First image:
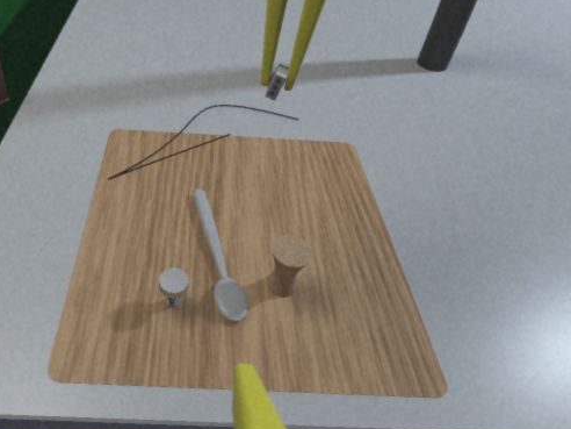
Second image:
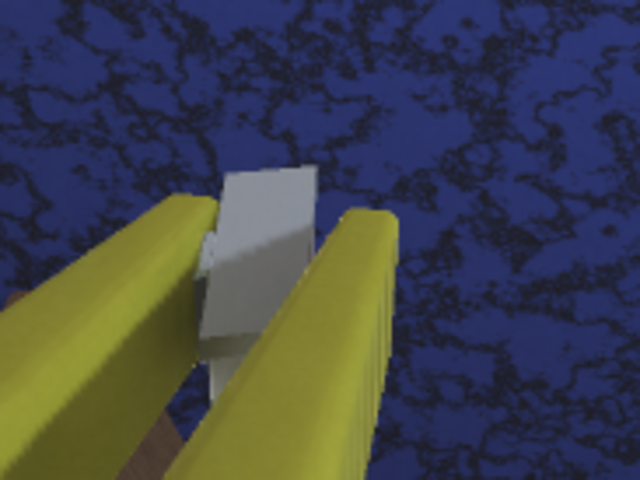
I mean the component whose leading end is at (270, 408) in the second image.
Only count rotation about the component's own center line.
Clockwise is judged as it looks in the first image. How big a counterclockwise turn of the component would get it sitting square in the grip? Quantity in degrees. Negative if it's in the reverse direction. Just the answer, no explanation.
14

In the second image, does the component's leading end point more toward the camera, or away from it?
away
